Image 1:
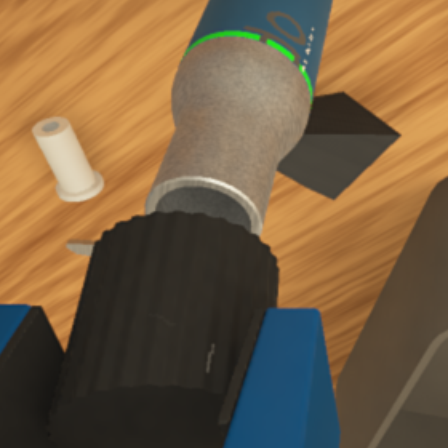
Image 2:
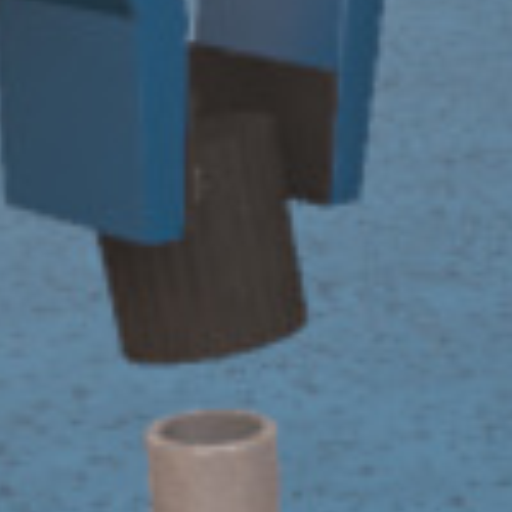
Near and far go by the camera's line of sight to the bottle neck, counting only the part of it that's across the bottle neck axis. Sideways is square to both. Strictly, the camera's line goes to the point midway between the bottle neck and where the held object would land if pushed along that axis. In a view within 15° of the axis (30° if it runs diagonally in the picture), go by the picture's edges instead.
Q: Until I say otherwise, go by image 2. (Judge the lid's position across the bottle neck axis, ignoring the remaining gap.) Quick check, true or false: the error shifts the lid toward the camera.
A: True

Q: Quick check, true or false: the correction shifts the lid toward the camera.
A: False

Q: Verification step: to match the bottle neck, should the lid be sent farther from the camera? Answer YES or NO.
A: YES

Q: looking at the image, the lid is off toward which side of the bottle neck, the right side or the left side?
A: the right side

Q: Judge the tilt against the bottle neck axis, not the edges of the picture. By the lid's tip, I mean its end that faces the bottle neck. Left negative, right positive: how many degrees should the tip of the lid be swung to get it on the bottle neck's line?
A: -7.8°

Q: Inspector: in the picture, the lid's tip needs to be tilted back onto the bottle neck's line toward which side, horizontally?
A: Left

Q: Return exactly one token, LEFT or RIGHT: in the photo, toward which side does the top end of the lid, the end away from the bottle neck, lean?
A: LEFT
